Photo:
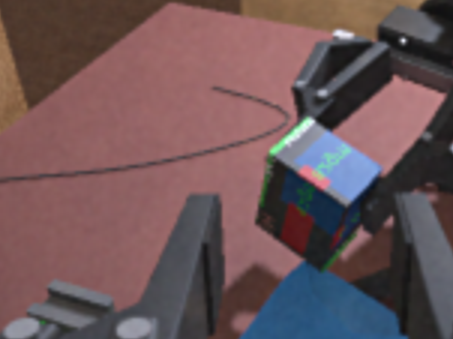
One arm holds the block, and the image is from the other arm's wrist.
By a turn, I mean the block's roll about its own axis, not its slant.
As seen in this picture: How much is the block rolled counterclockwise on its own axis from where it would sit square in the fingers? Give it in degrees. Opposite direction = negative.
-15
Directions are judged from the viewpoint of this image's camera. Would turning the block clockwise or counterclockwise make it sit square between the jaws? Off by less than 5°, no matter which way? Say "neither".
counterclockwise
